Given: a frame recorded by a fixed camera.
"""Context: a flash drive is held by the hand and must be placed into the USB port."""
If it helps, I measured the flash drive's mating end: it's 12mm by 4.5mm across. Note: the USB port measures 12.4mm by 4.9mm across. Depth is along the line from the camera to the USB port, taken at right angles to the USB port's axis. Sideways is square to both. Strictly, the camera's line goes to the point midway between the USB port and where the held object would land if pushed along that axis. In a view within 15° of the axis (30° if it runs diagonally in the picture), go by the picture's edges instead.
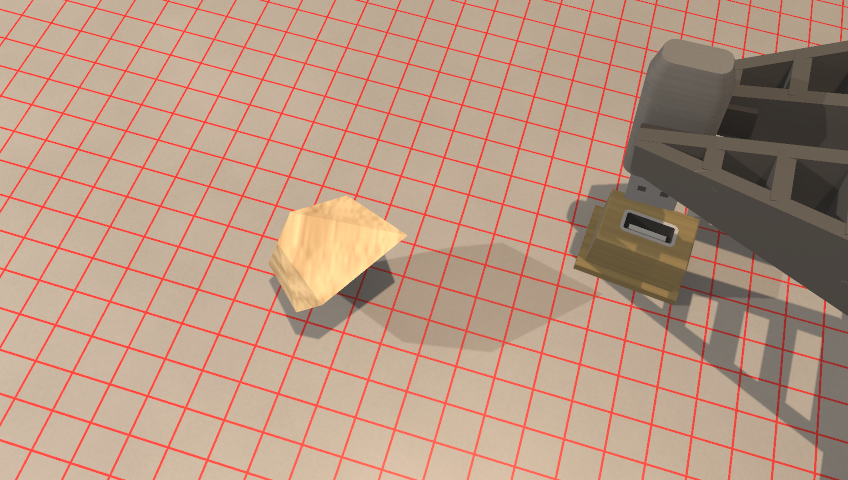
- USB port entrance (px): (649,227)
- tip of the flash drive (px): (650,197)
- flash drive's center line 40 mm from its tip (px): (688,83)
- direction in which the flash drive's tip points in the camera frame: [0.05, 0.52, 0.85]
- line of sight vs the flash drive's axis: 36.5°
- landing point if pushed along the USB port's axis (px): (637,220)
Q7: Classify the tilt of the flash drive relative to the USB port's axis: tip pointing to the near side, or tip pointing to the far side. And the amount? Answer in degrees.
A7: 0.0°
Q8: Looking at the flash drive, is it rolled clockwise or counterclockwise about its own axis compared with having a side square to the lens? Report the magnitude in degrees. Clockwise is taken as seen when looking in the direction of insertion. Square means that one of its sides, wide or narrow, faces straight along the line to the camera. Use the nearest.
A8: counterclockwise, 2.0°
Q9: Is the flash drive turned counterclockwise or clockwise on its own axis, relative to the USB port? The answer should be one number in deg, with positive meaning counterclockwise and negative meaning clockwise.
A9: +0.7
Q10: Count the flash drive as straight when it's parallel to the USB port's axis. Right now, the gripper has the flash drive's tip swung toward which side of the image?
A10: Right
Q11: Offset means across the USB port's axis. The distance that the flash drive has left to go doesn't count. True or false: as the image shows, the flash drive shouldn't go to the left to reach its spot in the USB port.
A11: True
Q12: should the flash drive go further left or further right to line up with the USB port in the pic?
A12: further right
